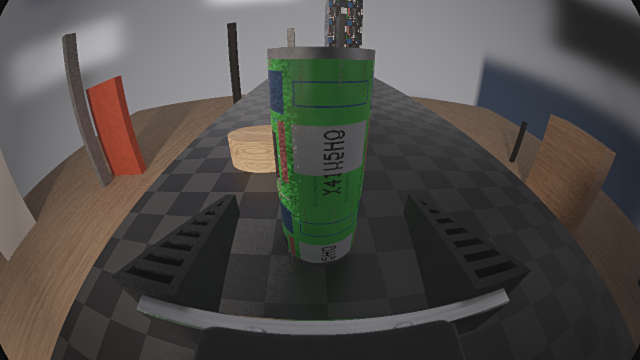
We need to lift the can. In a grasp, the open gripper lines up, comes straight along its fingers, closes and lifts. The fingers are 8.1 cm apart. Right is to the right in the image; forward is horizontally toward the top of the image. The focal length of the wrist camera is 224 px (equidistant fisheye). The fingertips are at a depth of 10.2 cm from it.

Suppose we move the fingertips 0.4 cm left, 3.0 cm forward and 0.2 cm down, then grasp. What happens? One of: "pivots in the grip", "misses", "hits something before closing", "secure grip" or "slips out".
secure grip

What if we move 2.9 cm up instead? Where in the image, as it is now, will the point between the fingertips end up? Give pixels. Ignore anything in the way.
(323, 147)
